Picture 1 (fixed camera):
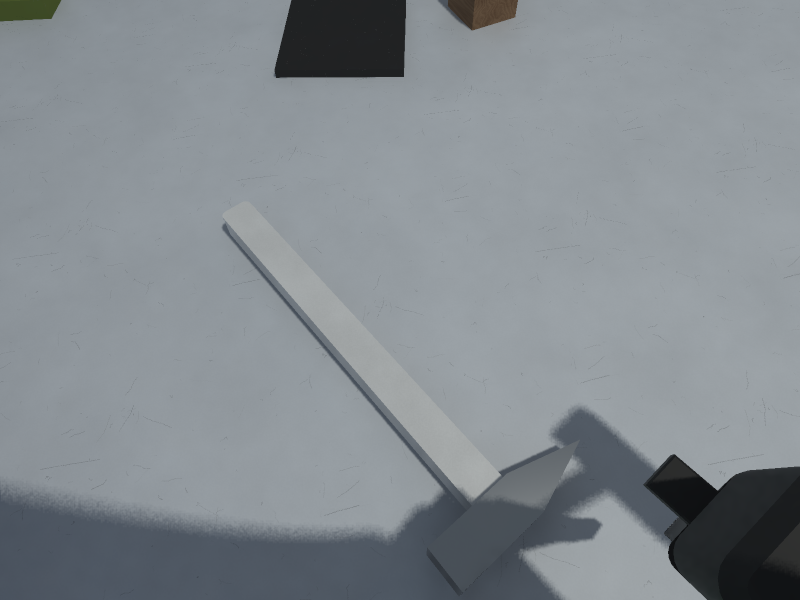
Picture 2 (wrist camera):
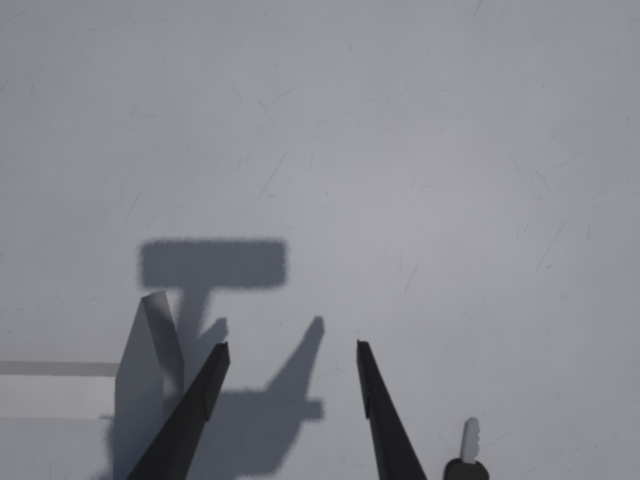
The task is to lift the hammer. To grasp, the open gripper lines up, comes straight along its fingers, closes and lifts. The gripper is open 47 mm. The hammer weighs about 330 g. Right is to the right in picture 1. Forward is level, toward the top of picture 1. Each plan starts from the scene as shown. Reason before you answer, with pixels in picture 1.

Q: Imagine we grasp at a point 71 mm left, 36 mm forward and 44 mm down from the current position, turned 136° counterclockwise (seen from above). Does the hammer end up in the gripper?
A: Open fingertips: (518, 560) and (511, 457)
Their height above the table: 11 mm
Way in: clear.
The fingers overlap it by 15 mm from their tips.
Width at the pads: 36 mm
Once gripped, the pads press on it about 10° from head-on.
Weight: about 330 g
Center of mass: (471, 485)
The pads can hold that.
Answer: Yes

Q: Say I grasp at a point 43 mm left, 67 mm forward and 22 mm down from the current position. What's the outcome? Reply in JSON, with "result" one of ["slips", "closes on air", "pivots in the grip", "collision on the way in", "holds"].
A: Open fingertips: (535, 394) and (614, 465)
Their height above the table: 33 mm
Way in: clear.
Between the pads: nothing. They close 9 mm short of it.
Answer: {"result": "closes on air"}

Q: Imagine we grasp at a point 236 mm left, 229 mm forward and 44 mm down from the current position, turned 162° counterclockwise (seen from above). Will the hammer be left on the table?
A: Open fingertips: (228, 186) and (245, 233)
Their height above the table: 11 mm
Way in: a finger hits the hammer at (253, 224).
Answer: Yes.

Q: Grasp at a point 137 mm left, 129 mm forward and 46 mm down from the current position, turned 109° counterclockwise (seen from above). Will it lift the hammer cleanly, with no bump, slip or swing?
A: Open fingertips: (358, 371) and (400, 308)
Their height above the table: 9 mm
Way in: a finger hits the hammer at (370, 371).
Answer: No

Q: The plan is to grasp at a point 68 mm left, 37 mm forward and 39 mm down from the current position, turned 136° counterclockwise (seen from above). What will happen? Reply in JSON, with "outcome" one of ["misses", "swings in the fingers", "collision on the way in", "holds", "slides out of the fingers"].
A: Open fingertips: (525, 557) and (518, 452)
Their height above the table: 16 mm
Way in: clear.
The fingers overlap it by 9 mm from their tips.
Width at the pads: 35 mm
Once gripped, the pads press on it about 10° from head-on.
Weight: about 330 g
Center of mass: (471, 485)
The pads can hold that.
Answer: {"outcome": "holds"}

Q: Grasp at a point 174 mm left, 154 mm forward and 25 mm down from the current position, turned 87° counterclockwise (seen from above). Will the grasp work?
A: Open fingertips: (279, 305) and (348, 262)
Their height above the table: 30 mm
Way in: clear.
Between the pads: nothing. They close 12 mm short of it.
Answer: No
